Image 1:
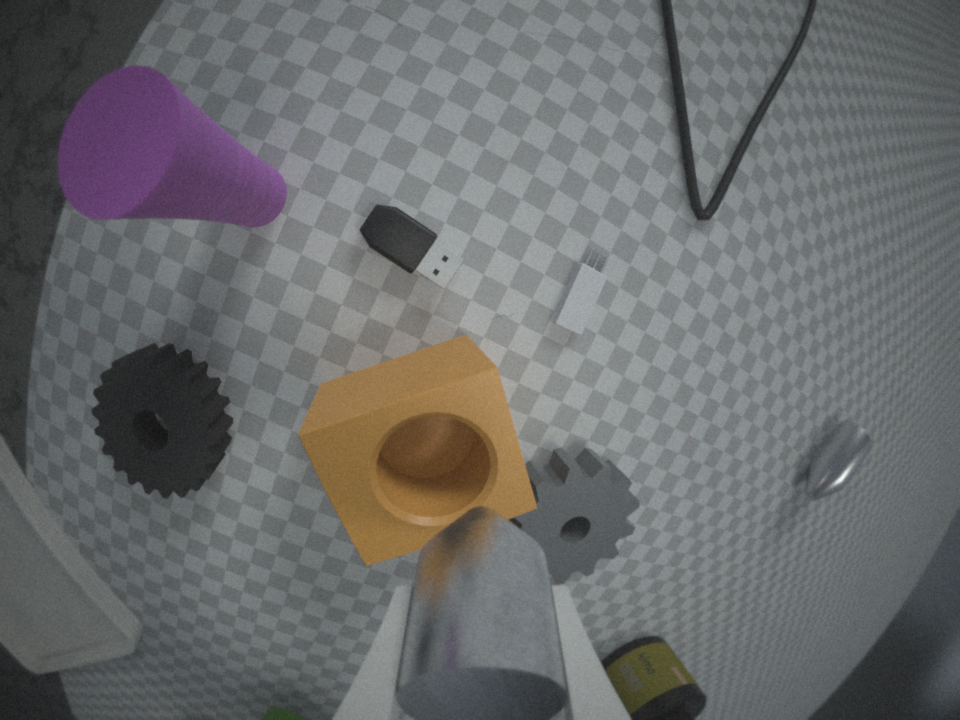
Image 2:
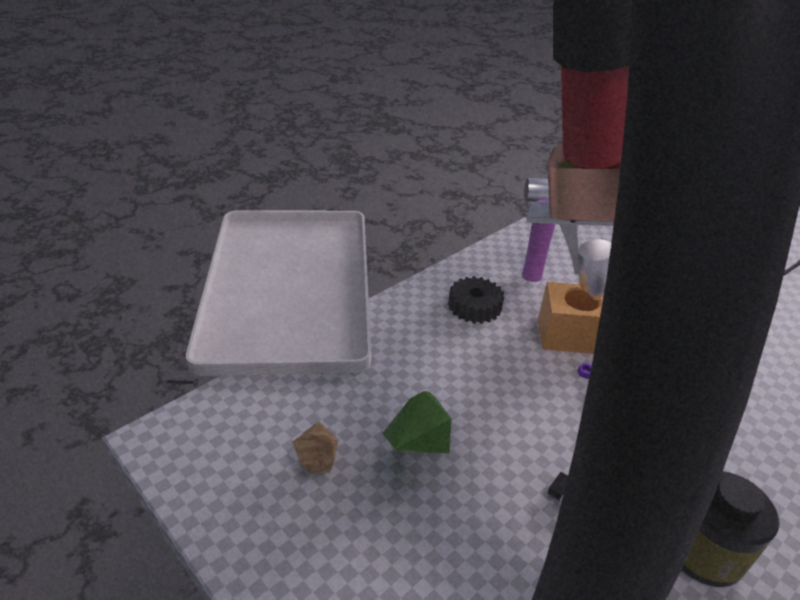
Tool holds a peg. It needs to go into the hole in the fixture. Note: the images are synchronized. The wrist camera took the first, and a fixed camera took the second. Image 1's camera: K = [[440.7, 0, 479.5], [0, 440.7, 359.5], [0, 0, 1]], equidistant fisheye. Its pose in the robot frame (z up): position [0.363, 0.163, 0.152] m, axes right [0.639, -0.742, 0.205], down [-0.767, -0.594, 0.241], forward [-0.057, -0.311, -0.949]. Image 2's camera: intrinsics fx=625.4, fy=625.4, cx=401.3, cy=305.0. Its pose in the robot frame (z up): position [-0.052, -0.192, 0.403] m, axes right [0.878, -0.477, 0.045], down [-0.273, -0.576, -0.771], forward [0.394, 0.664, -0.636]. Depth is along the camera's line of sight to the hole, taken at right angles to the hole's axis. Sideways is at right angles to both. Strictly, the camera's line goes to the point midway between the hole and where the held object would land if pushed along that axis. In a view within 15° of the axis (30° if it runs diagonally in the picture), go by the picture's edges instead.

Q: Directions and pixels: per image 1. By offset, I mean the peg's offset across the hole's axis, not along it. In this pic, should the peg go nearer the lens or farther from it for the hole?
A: Nearer
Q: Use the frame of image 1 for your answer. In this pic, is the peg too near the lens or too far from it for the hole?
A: Too far
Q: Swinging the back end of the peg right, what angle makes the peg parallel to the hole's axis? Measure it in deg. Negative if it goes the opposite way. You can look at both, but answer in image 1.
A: 13
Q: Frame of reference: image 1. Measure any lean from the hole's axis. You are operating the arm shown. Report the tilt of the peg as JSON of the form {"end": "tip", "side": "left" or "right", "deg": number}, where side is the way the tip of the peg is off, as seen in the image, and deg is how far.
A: {"end": "tip", "side": "right", "deg": 13}
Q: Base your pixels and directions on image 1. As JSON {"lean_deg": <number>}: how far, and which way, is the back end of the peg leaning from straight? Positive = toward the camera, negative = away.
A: {"lean_deg": -3}
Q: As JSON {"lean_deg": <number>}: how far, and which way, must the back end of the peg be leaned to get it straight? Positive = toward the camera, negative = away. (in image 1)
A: {"lean_deg": 3}
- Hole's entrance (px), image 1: (434,472)
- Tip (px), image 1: (481,520)
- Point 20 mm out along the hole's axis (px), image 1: (444,513)
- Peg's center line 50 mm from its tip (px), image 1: (481,693)
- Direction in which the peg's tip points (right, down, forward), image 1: [0.00, -0.34, 0.94]
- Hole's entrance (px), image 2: (582,298)
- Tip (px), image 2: (595,296)
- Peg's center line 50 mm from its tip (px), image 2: (596,252)
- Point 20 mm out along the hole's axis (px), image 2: (587,281)
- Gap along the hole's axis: 12.6 mm
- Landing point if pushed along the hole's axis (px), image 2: (592,307)
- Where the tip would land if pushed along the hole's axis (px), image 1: (472,496)
